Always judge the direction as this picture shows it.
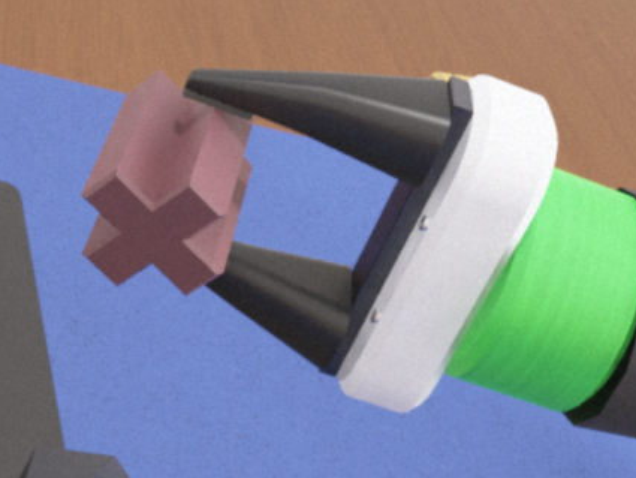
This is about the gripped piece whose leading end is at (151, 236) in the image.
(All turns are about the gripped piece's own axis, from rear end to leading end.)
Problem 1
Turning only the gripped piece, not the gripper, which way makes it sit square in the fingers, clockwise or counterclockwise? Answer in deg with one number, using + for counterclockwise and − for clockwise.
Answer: 28

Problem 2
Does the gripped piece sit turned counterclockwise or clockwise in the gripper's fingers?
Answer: clockwise
